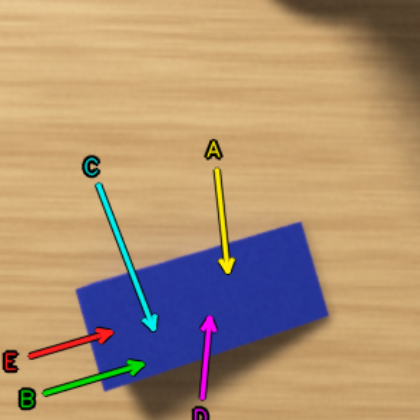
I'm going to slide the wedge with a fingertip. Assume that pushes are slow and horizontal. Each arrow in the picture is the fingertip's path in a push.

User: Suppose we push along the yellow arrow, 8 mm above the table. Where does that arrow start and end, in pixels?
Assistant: From (217, 170) to (227, 271)

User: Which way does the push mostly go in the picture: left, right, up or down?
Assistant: down

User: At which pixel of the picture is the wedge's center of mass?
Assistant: (179, 309)

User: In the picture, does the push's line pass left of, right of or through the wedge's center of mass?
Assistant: Right of it

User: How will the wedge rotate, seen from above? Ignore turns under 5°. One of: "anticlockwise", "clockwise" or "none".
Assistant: clockwise
